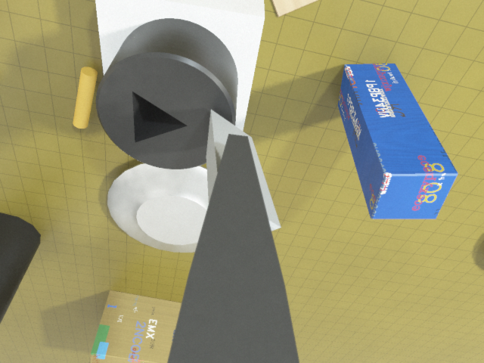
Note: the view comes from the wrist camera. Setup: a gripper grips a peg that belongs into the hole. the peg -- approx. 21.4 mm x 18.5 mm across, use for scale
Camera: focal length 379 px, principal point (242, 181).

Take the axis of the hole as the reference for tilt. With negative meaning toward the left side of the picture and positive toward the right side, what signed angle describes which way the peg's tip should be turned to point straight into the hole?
+3°

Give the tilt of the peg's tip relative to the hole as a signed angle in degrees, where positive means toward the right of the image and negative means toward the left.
-3°

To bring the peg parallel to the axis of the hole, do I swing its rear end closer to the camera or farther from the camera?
Farther

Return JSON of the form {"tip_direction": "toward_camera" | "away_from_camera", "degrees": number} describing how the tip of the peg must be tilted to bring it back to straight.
{"tip_direction": "toward_camera", "degrees": 16}

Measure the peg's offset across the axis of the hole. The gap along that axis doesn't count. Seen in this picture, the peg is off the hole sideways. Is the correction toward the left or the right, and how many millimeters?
Toward the left, 30.3 mm

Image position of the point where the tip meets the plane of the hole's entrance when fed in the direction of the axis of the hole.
(223, 129)

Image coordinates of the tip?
(222, 134)

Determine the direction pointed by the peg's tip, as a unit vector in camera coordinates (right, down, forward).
[-0.10, -0.49, 0.87]

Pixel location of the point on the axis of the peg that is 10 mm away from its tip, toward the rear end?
(224, 143)

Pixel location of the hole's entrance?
(151, 120)

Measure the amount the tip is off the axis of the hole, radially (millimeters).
30.6
